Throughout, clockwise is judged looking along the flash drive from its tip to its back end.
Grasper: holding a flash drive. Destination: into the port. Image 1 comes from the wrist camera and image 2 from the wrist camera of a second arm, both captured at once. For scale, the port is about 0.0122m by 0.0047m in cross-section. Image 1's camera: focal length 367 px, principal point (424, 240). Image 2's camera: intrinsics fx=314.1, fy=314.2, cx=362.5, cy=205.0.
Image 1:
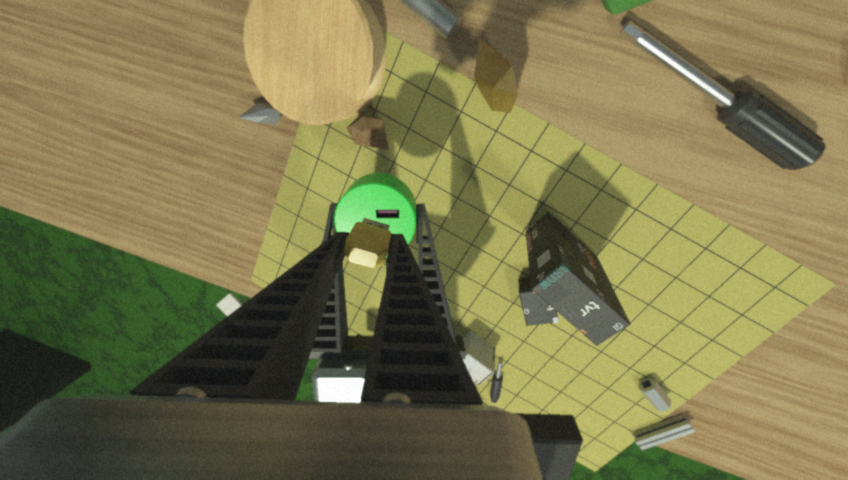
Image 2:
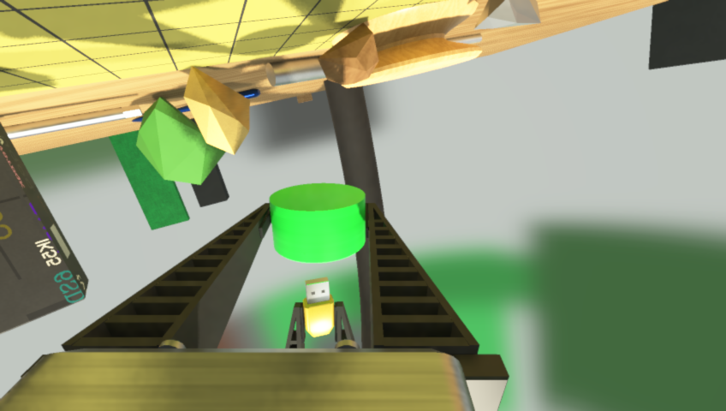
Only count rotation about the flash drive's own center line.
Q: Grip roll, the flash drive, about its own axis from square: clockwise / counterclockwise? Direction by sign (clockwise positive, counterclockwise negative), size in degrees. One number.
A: -15.4

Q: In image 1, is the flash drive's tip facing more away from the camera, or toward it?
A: Away
